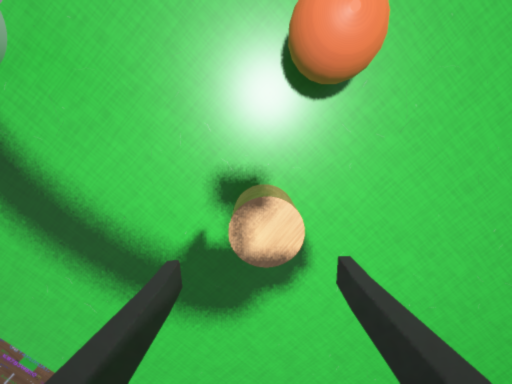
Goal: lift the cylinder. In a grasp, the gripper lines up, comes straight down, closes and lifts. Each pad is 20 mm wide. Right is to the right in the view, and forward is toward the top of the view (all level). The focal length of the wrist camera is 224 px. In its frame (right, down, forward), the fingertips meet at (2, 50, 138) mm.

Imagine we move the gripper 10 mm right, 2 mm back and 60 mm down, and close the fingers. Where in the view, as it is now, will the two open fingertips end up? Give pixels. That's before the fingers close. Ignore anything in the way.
(214, 236) and (324, 233)

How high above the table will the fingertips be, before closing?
55 mm

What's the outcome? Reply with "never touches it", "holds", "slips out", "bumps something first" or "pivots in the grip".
never touches it
